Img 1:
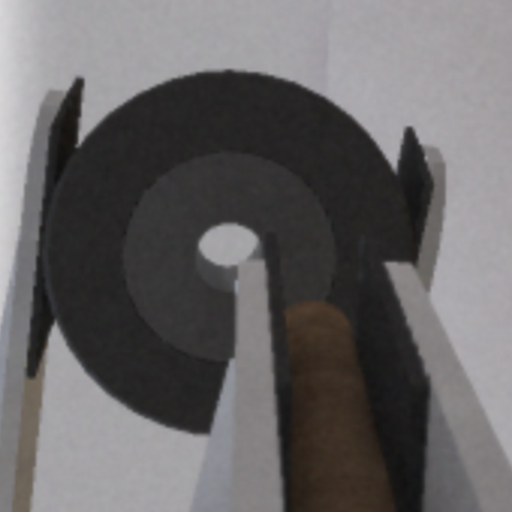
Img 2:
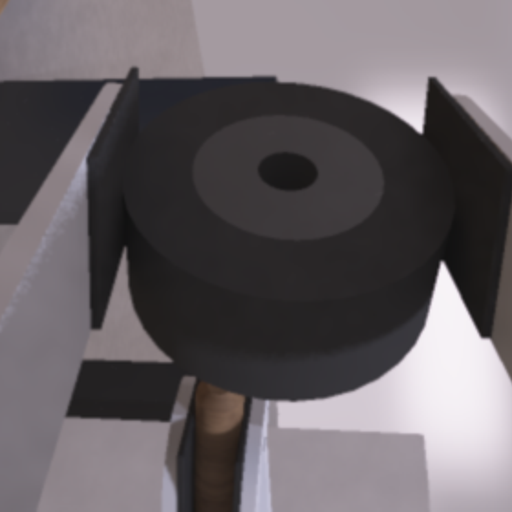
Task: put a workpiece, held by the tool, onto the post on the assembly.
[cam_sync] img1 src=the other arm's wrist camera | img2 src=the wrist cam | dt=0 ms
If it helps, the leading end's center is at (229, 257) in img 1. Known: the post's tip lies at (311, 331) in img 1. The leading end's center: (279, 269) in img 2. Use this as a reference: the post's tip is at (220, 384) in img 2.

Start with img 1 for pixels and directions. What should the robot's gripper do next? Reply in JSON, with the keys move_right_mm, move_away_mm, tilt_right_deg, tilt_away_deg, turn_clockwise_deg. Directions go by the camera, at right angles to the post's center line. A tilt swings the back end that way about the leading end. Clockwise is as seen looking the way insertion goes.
{"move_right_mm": 8.5, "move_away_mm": 0.5, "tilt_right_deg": 2, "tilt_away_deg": -9, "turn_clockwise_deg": 0}
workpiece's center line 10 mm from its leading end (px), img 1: (228, 245)
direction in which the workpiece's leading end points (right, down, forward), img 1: [0.04, 0.11, -0.99]
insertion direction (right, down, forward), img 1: [0.02, 0.26, -0.97]
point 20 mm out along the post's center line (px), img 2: (223, 288)
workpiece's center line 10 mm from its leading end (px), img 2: (283, 220)
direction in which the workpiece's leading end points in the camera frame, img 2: [-0.04, 0.85, 0.52]
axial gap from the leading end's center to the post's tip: 25 mm
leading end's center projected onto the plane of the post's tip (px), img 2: (270, 392)
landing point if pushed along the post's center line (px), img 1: (227, 332)
